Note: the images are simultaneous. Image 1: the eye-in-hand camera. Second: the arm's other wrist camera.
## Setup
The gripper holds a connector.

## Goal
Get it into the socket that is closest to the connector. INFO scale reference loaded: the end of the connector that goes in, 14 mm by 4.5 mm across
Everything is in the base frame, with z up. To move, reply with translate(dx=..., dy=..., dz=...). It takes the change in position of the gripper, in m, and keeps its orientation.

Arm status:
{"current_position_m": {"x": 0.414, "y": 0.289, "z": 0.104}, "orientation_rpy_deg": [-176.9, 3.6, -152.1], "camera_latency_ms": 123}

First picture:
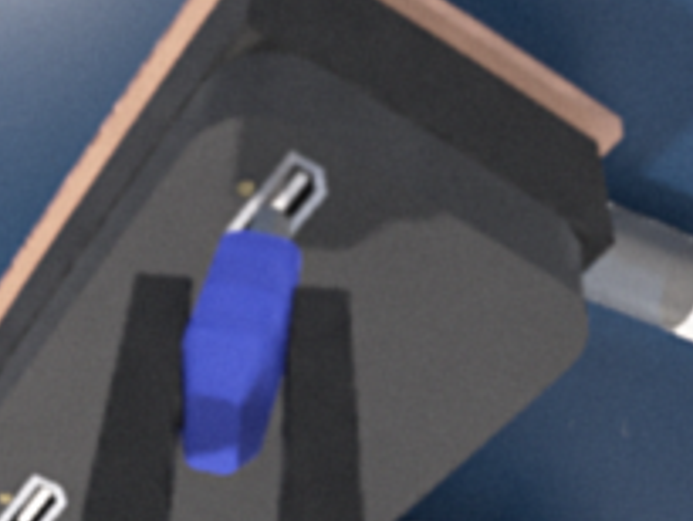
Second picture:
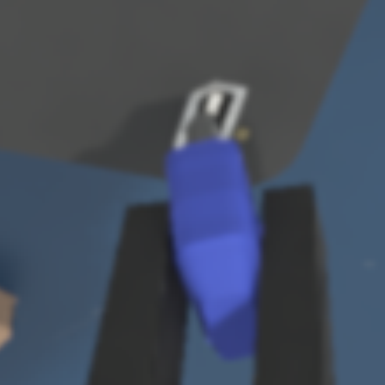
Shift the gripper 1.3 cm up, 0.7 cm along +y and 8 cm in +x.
translate(dx=0.080, dy=0.007, dz=0.013)

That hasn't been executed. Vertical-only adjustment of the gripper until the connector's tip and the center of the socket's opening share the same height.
translate(dx=0.000, dy=0.000, dz=-0.007)
